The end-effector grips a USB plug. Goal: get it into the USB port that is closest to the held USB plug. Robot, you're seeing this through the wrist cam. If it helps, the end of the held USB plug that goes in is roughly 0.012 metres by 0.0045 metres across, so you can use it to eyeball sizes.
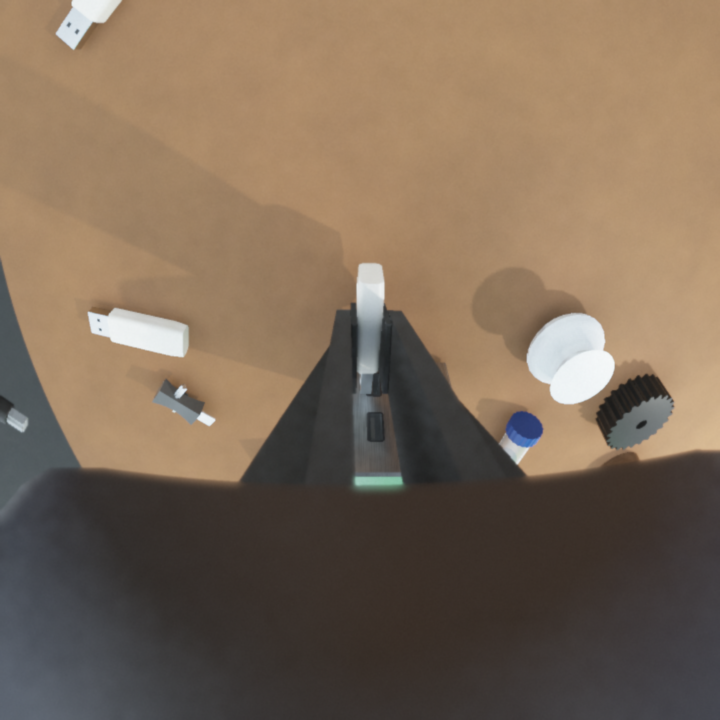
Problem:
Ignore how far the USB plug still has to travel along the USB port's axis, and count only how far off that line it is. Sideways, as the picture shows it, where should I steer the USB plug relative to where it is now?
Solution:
Further right
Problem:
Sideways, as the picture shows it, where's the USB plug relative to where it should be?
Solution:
Too far left
